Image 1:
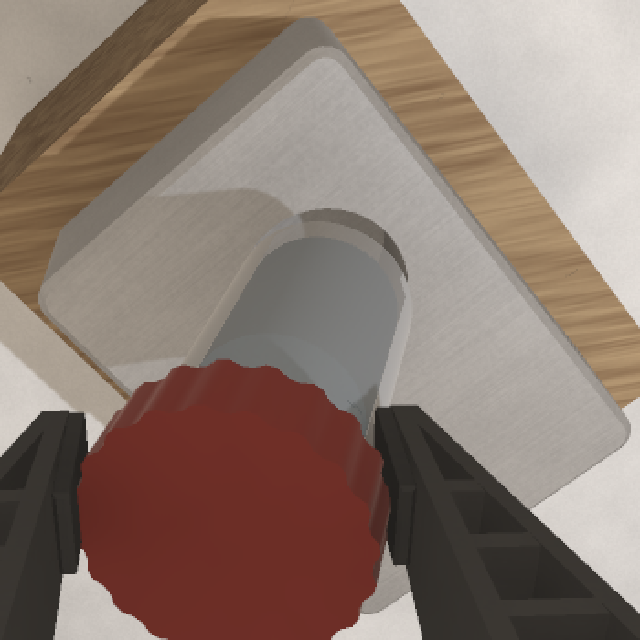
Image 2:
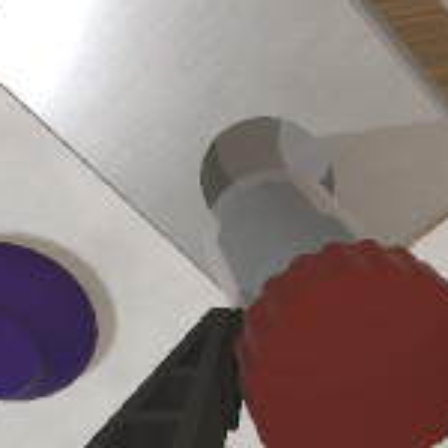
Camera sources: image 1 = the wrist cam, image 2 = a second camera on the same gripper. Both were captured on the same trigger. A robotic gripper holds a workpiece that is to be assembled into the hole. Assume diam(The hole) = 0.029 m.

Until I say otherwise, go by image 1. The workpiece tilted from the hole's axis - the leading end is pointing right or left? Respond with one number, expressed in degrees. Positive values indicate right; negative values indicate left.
16
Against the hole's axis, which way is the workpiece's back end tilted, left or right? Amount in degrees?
left, 16°
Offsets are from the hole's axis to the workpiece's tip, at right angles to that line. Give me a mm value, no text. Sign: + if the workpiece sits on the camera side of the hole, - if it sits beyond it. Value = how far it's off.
5.1
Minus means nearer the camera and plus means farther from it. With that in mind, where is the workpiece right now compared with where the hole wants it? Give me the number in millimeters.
-5.1 mm
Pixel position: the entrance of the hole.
[324, 290]
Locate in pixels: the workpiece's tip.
[323, 304]
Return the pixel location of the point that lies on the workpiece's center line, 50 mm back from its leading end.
[247, 482]
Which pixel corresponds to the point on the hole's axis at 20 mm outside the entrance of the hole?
[337, 339]
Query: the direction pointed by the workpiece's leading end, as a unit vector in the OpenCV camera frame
[0.22, -0.52, 0.83]
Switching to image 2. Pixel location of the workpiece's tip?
[273, 234]
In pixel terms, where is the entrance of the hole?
[267, 182]
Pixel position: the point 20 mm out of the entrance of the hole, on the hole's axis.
[261, 217]
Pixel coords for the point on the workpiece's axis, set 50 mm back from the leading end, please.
[345, 342]
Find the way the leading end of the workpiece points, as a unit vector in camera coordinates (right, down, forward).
[-0.33, -0.42, 0.84]
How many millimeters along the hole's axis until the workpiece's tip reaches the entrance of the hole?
17.4 mm
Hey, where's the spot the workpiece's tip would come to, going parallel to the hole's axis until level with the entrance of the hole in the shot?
[278, 203]
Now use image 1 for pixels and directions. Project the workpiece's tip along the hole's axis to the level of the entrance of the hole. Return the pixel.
[313, 264]
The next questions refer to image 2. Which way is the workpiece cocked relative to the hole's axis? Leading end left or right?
left
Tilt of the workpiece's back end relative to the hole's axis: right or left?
right
